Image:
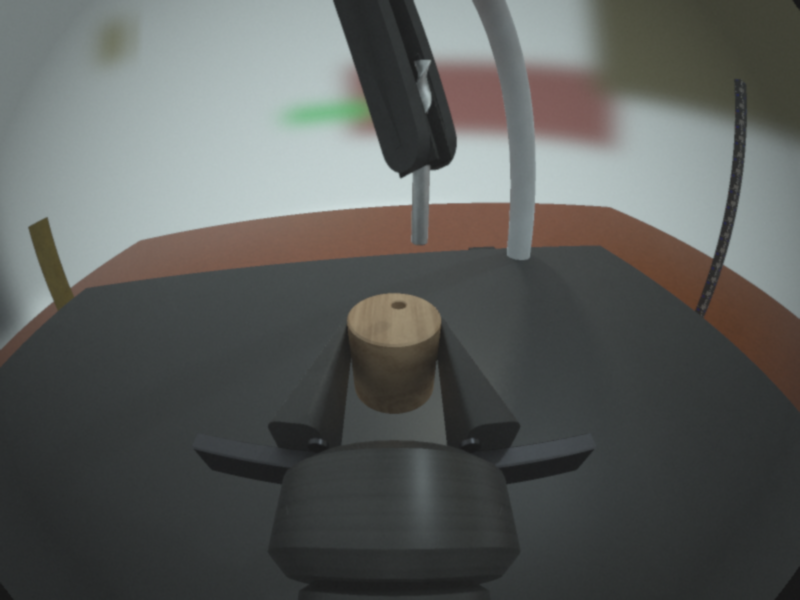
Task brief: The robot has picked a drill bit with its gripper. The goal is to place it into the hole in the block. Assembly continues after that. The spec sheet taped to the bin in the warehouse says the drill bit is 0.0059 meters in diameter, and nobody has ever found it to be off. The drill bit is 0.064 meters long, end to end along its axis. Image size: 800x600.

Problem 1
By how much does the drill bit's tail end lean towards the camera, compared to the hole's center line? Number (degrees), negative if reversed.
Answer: 0.0
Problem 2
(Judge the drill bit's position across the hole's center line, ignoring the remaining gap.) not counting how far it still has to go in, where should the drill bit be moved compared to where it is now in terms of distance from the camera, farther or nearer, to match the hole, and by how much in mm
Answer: farther, 2.4 mm
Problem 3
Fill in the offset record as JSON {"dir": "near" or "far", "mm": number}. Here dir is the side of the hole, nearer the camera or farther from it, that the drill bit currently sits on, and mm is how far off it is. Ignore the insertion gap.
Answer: {"dir": "near", "mm": 2.4}
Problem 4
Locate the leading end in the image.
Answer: (419,243)
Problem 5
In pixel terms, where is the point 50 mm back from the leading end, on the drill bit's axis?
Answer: (422,100)
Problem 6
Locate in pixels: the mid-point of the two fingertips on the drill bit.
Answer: (425,168)
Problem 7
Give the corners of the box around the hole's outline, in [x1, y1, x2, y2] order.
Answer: [391, 300, 406, 308]
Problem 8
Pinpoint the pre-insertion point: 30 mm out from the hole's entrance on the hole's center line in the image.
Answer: (399,234)
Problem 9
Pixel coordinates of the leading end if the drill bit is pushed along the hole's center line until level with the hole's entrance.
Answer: (416,308)
